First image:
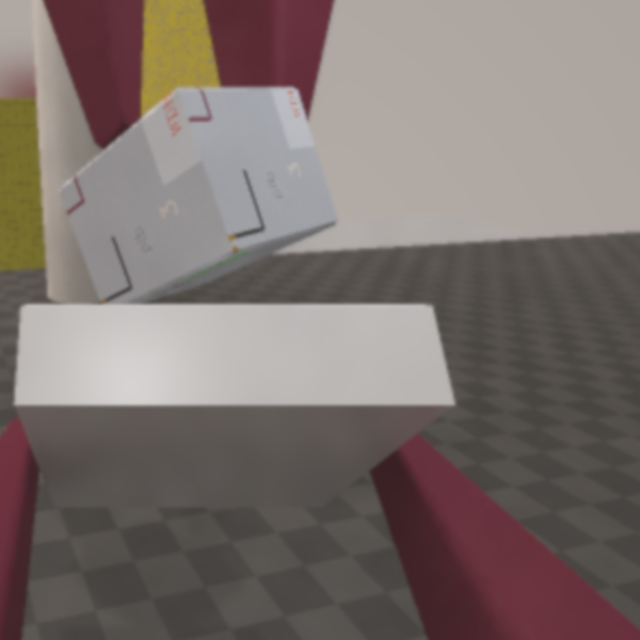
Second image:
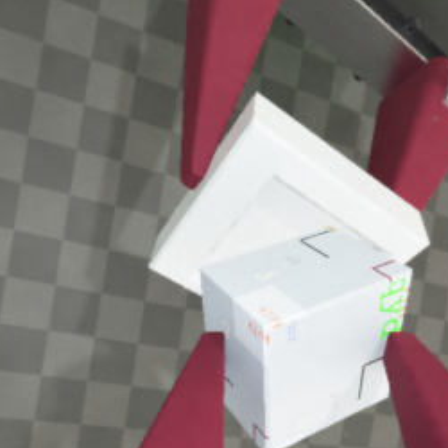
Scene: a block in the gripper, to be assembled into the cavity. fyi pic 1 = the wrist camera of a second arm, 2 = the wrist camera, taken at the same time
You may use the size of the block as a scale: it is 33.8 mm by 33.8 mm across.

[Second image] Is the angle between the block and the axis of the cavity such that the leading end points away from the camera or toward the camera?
Away

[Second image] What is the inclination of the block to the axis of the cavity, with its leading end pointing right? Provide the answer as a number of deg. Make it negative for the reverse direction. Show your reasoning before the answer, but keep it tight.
Leading end at [267, 308]
20 mm back along its center line: [318, 352]
If it were straight, that would be at [264, 373]
The difference has a component of 53.5 px right
At about 4.77 px/mm, that's 53.5 / 4.77 = 11.2 mm
Its tail end leans asin(11.2 / 20) = 34° that way, so its leading end points left
=> -34

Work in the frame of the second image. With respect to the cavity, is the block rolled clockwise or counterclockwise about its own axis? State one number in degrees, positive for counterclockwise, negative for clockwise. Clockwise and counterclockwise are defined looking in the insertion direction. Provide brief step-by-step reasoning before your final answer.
Across its leading end, its midline runs from [207, 331] to [321, 288]
Matched to the cavity, that would run from [215, 292] to [310, 322]
So it's rolled about 35° counterclockwise
=> +35

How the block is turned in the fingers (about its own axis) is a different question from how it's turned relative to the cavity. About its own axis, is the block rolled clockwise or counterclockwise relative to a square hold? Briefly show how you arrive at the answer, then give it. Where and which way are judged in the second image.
Across its leading end, its midline runs from [207, 331] to [321, 288]
Square in the fingers, that would run from [207, 327] to [321, 292]
So it's rolled about 4° counterclockwise
=> Counterclockwise

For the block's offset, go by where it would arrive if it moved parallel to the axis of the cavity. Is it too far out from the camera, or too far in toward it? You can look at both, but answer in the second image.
Too far in toward the camera, 6.6 mm.

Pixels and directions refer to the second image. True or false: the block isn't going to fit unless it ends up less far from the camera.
False

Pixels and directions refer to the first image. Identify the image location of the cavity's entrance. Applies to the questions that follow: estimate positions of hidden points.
[183, 388]

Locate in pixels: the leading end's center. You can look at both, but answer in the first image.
[219, 271]

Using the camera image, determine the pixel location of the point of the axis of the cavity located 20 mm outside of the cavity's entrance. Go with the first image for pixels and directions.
[179, 296]

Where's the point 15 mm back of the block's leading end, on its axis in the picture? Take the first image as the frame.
[193, 195]

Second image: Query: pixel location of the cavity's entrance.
[285, 266]

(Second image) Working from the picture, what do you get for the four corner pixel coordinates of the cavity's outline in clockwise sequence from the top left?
[274, 183], [382, 256], [295, 329], [197, 276]

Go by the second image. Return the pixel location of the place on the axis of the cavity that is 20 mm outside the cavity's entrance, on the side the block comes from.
[286, 316]

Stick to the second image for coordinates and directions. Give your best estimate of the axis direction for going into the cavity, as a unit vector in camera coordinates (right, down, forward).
[0.10, -0.74, 0.67]

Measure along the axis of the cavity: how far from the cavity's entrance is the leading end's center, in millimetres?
24.2 mm

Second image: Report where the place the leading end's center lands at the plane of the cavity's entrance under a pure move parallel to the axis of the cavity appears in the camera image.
[269, 247]

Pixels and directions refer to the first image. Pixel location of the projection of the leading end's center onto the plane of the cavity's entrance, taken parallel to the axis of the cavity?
[228, 382]
